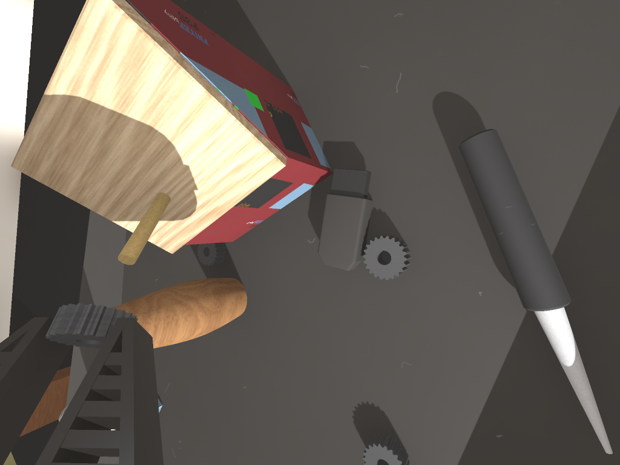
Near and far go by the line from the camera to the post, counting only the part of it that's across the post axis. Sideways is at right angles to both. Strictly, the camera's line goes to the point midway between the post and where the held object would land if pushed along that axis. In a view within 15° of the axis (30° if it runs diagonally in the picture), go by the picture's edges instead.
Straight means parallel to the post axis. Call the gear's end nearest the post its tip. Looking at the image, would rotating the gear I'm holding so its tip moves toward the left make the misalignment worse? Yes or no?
Yes
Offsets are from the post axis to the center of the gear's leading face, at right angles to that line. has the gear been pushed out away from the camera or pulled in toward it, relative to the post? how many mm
pushed out away from the camera, 1.8 mm
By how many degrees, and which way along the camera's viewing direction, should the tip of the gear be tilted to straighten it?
7.8° away from the camera
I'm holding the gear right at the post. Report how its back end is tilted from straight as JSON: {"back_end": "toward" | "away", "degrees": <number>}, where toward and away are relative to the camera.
{"back_end": "away", "degrees": 7.8}
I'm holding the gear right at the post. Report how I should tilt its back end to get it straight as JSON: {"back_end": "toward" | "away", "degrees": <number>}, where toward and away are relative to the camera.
{"back_end": "toward", "degrees": 7.8}
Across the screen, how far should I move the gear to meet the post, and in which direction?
1.8 mm to the left
